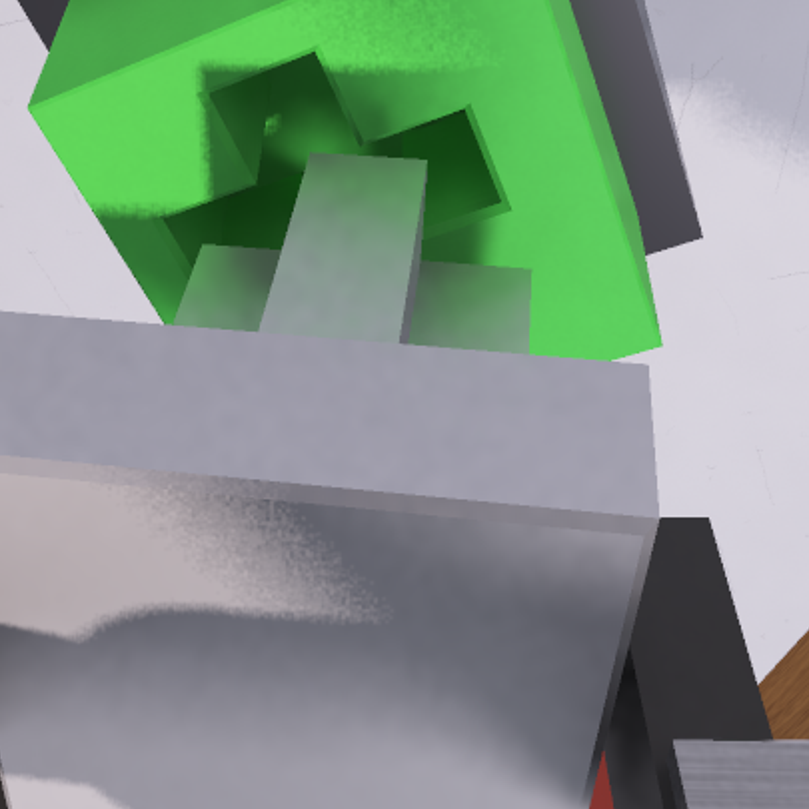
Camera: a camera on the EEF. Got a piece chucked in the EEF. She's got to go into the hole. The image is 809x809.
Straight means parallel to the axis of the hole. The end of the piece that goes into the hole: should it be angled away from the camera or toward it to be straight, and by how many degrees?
Toward the camera, 3°
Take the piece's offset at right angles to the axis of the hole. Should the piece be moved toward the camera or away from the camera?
toward the camera
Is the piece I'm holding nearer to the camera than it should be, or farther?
It's farther than it should be.
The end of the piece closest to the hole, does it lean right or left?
It leans right.
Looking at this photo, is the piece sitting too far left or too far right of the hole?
It's sitting too far right.
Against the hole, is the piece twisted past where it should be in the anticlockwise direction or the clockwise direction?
clockwise
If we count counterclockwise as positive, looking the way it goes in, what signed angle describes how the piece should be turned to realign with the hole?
24°
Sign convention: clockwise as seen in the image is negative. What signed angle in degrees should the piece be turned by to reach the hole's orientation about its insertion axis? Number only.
24
